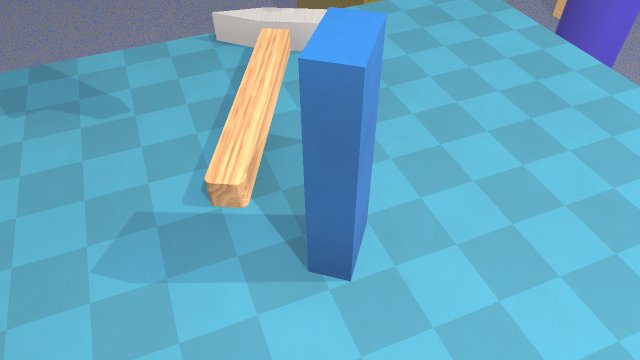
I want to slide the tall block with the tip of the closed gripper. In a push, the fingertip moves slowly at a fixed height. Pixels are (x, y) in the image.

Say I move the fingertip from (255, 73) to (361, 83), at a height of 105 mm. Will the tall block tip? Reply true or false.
true
